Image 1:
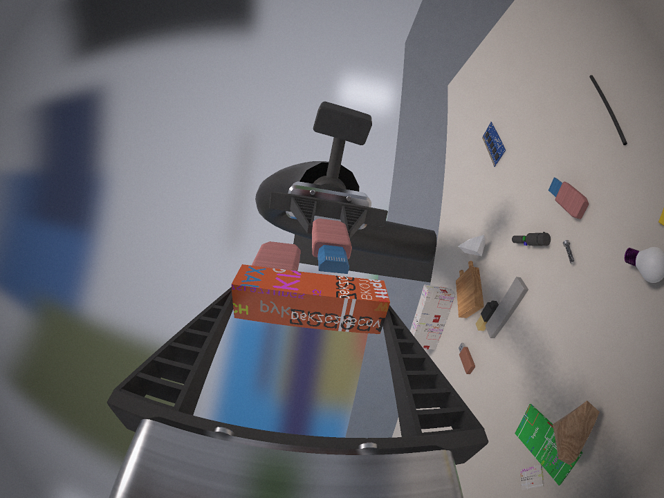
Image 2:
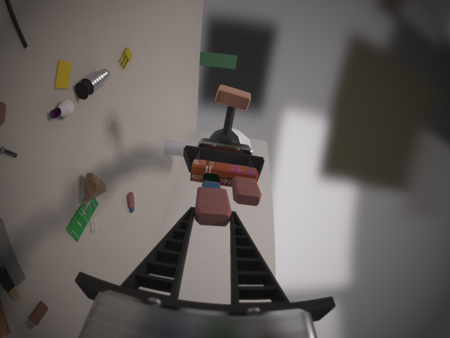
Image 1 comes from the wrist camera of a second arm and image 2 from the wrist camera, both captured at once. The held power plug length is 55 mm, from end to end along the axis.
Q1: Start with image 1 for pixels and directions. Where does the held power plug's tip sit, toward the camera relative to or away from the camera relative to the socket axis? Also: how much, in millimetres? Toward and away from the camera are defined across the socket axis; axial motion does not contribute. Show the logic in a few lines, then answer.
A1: Image 1: tip at (334, 267), socket at (336, 292)
Image 2: tip at (211, 185), socket at (211, 177)
Let g be the gap along the axis, d the offset away from image 1's camera, and s the offset to the right in image 1
s ≈ -0.8 mm
In image 1 it looks 13.7 mm out along the axis: 0.58 g - 0.81 d = 13.7
In image 2 it looks 6.8 mm out along the axis: 0.38 g + 0.92 d - 0.12 s = 6.8
Solving: g = 21.4 mm, d = -1.6 mm
=> Toward, 1.6 mm
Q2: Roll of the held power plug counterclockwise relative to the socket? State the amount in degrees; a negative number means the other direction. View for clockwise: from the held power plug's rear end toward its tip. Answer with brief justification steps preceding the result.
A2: Across its tip, its midline runs from (319, 265) to (349, 268)
Matched to the socket, that would run from (319, 266) to (349, 268)
So it's rolled about 2° counterclockwise
=> 2
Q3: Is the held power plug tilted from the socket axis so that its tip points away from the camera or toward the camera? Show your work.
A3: Tip at (334, 267)
50 mm back along its center line: (328, 228)
If it were straight, that would be at (334, 231)
The difference has a component of 3.3 px toward the camera
At about 1.31 px/mm, that's 3.3 / 1.31 = 2.5 mm
Its rear end leans asin(2.5 / 50) = 3° that way, so its tip points away from the camera
=> Away
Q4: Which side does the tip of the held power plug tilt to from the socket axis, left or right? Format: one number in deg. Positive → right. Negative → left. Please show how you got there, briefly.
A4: Tip at (334, 267)
50 mm back along its center line: (328, 228)
If it were straight, that would be at (334, 231)
The difference has a component of 5.2 px left
At about 1.42 px/mm, that's 5.2 / 1.42 = 3.7 mm
Its rear end leans asin(3.7 / 50) = 4° that way, so its tip points right
=> 4
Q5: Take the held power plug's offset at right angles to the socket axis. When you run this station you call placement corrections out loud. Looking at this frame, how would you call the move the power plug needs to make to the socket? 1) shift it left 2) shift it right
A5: 2
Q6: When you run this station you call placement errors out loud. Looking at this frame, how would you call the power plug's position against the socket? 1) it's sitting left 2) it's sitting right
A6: 1
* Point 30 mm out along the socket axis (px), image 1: (335, 261)
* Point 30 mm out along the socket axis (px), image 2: (209, 190)
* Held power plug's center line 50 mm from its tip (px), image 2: (213, 215)
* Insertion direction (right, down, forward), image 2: [0.00, -0.33, 0.94]
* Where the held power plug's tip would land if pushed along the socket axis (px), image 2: (212, 176)
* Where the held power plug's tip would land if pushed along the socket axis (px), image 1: (334, 289)
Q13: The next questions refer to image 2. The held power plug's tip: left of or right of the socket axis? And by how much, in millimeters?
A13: Right, 1.0 mm
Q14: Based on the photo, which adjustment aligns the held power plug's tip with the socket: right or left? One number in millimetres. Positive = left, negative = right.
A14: 1.0
